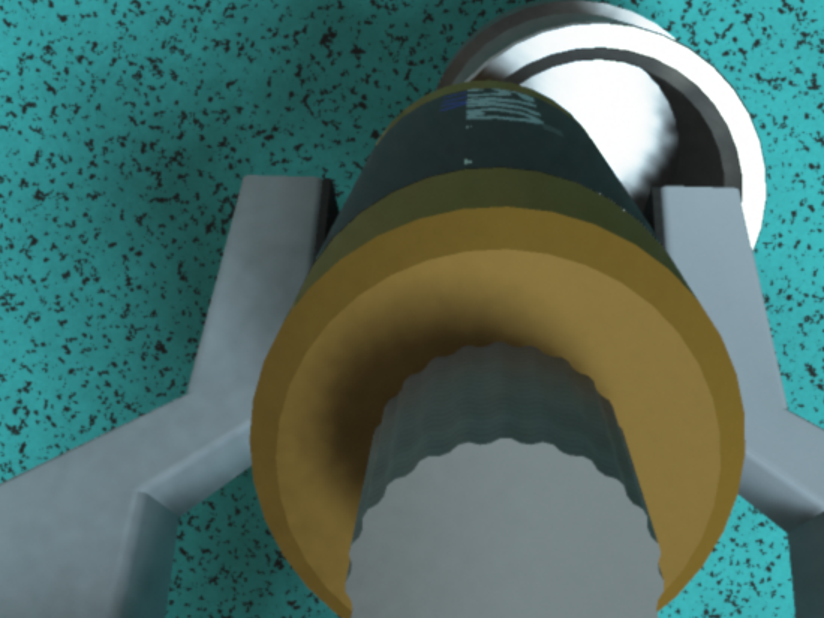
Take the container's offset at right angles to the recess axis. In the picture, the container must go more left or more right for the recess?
More right
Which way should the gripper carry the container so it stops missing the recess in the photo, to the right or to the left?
It should carry it to the right.
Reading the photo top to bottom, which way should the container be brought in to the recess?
Toward the bottom
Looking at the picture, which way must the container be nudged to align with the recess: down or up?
Down
